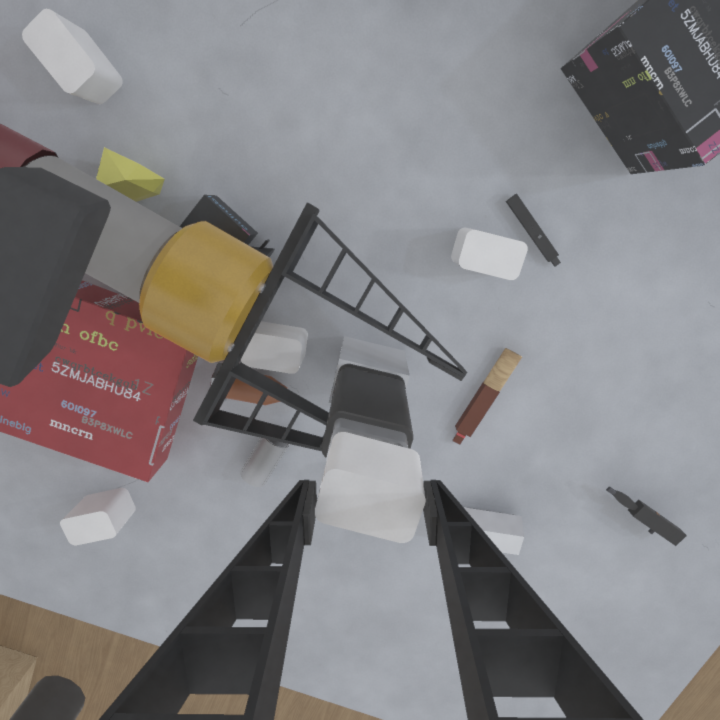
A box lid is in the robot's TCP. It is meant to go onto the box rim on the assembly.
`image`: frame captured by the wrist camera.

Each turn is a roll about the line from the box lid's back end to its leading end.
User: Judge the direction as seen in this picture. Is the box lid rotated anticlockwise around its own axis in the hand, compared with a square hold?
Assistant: No
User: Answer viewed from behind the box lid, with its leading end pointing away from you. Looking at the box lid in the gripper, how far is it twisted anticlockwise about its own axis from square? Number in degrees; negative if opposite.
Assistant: -15
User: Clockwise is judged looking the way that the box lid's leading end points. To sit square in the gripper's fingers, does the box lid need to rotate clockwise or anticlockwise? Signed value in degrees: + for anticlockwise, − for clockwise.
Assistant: 15
